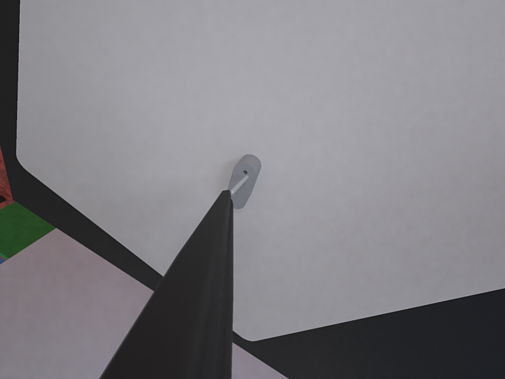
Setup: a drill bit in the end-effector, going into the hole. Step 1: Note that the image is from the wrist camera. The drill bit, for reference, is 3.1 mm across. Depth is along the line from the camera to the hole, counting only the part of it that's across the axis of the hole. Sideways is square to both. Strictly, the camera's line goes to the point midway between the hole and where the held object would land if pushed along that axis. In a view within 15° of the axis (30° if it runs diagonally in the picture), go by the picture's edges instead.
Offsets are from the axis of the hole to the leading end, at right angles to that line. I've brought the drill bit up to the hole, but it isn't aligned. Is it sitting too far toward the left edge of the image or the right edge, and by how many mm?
The right edge, 3.0 mm
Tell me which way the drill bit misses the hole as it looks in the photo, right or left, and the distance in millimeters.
Right, 3.0 millimeters
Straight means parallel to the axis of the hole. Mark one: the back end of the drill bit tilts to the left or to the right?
left
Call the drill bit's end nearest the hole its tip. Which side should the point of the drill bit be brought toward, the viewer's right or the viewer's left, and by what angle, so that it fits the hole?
The viewer's left, 5°
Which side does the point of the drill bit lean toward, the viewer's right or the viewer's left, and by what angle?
The viewer's right, 5°
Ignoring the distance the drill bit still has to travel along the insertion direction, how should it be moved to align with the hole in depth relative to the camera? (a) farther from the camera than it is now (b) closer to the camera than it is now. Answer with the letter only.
a
